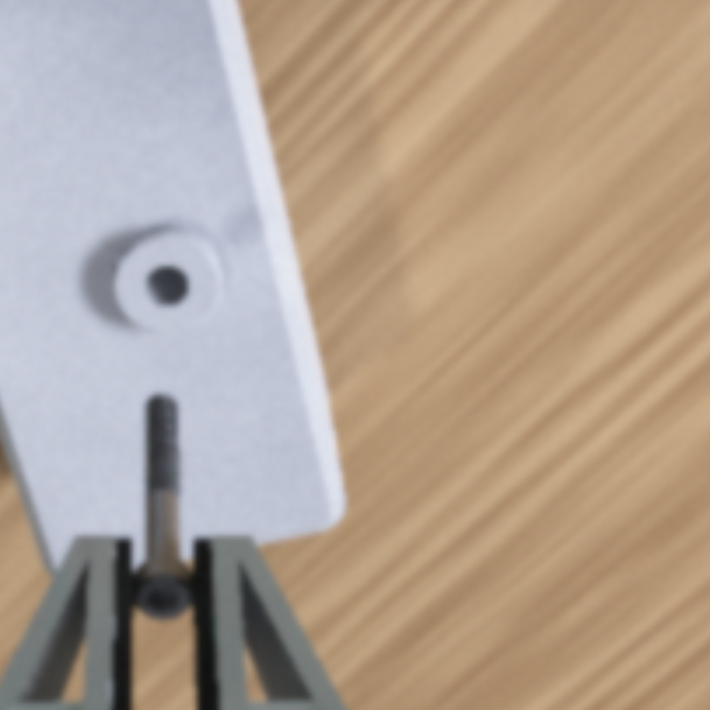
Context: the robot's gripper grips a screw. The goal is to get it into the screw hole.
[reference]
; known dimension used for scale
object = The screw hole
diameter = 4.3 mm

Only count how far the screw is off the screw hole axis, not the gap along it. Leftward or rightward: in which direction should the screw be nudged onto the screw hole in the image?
Rightward
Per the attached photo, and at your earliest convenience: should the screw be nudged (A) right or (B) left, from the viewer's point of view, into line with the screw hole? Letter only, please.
A
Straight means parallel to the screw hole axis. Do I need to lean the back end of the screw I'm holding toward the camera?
Yes.
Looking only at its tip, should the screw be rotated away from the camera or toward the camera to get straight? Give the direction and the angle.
Away from the camera, 5°
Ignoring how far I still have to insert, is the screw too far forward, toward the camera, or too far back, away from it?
It's too far back.
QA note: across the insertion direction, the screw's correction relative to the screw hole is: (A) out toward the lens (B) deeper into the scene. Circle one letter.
A
